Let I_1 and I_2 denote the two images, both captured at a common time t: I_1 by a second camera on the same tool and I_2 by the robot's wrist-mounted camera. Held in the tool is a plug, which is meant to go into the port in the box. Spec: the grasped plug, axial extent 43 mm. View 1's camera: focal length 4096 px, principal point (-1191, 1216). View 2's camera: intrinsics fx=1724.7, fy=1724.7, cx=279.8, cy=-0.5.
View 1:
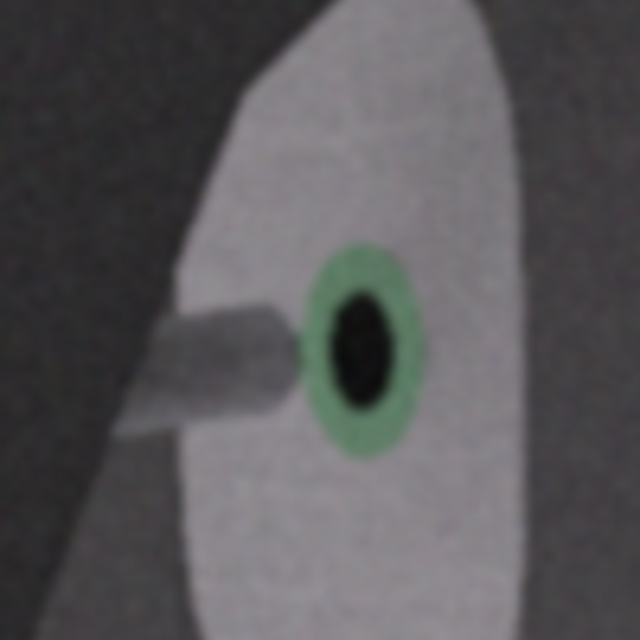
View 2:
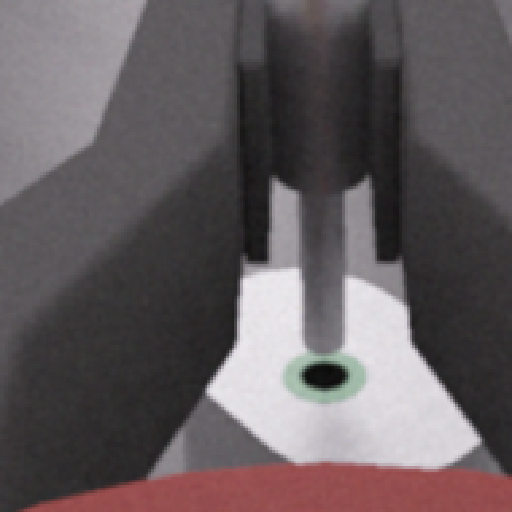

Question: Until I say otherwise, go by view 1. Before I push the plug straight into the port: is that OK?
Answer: Yes. It's lined up and straight, so slide it straight in.
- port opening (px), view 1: (362, 351)
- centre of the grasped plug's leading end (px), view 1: (281, 357)
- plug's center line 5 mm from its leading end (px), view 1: (155, 372)
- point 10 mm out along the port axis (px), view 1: (111, 382)
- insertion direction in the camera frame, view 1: [0.97, -0.15, 0.19]
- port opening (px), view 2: (324, 376)
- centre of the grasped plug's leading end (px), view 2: (324, 346)
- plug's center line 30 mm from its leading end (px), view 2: (319, 41)
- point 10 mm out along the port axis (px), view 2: (323, 281)
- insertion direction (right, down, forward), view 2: [0.02, 0.91, 0.42]
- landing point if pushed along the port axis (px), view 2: (324, 377)
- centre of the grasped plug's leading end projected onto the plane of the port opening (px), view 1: (364, 347)
